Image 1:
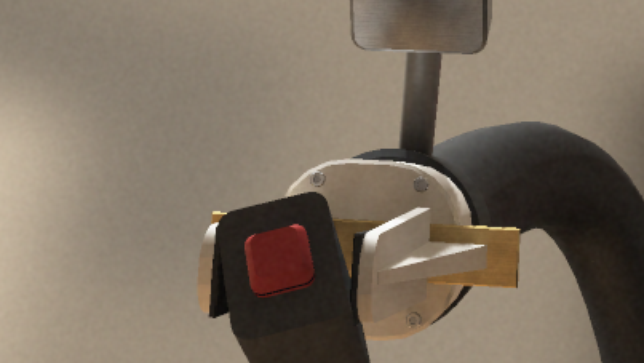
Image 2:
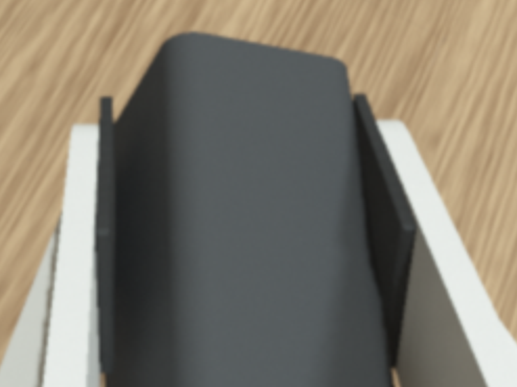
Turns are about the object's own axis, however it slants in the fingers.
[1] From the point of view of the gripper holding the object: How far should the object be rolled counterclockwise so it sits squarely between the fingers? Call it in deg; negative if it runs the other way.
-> 19
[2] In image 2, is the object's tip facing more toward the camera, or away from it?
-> away
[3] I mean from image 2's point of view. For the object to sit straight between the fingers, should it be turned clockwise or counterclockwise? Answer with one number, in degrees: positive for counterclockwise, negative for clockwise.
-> 19
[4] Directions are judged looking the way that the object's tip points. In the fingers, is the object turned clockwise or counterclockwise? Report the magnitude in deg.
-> 19 degrees clockwise
